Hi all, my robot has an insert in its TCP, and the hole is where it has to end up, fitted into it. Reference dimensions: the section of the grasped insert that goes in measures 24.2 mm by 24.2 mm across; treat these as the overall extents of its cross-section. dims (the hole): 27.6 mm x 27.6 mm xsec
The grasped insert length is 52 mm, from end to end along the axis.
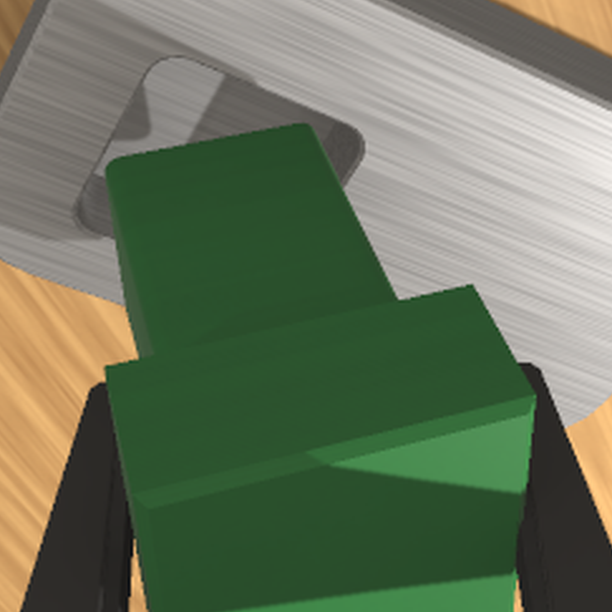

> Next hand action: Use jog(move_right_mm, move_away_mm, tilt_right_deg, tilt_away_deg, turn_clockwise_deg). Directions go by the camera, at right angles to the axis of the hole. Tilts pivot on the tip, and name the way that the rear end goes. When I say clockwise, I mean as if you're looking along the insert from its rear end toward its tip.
jog(0.2, -0.6, -12, -1, 30)
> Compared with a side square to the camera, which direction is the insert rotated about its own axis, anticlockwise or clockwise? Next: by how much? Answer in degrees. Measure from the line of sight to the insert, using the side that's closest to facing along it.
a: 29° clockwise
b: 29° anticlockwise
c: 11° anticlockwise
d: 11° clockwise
d
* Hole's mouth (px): (217, 182)
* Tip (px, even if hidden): (216, 219)
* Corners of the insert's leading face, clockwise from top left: (108, 160), (307, 122), (313, 272), (131, 311)
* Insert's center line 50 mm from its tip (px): (340, 561)
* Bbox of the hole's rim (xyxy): [66, 50, 372, 297]
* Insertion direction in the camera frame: [-0.09, -0.57, 0.82]
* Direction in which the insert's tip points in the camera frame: [-0.29, -0.57, 0.77]
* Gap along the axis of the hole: 7 mm
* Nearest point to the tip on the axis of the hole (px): (218, 215)
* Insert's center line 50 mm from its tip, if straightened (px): (225, 569)
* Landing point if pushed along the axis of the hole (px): (216, 186)
